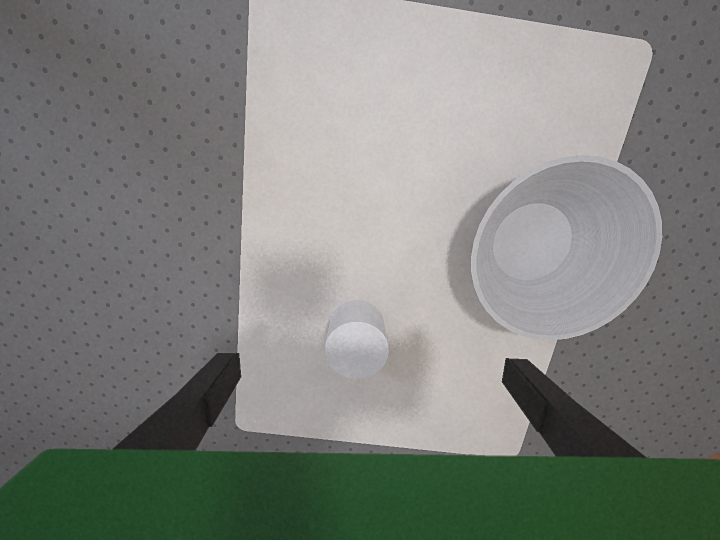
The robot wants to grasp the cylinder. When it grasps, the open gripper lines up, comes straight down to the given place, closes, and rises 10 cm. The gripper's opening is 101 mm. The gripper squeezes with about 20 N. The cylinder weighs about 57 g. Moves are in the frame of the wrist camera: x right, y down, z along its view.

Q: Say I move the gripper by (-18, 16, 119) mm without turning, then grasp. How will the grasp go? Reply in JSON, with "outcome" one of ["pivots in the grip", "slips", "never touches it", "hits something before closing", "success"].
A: {"outcome": "success"}

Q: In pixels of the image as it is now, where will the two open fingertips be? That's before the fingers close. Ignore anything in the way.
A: (276, 338) and (409, 341)

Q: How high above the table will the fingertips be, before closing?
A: 22 mm

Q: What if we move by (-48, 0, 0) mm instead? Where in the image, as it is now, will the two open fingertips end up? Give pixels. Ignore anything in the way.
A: (114, 364) and (378, 369)

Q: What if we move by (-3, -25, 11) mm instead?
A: (242, 296) and (483, 301)

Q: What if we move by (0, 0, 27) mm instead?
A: (262, 347) and (477, 352)
